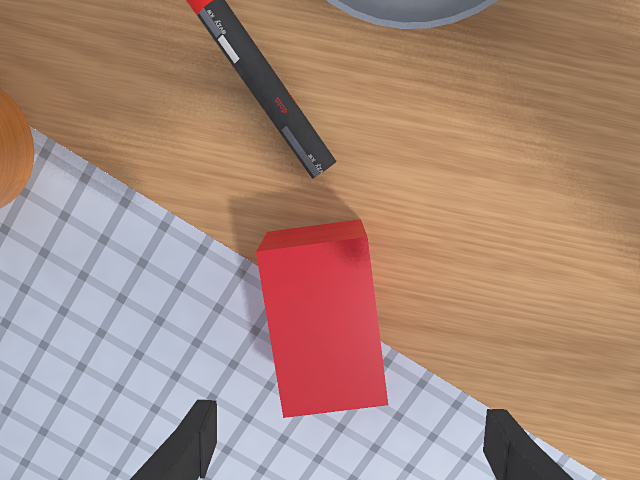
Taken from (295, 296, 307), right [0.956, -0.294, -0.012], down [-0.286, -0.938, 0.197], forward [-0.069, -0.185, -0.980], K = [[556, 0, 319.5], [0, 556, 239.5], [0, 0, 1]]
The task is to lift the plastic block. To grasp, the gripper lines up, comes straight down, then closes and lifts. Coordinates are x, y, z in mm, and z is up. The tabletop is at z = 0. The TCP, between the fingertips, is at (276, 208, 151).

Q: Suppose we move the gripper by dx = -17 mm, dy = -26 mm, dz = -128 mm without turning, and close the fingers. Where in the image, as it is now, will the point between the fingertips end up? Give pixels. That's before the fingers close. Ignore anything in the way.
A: (324, 352)

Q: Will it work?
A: Yes.
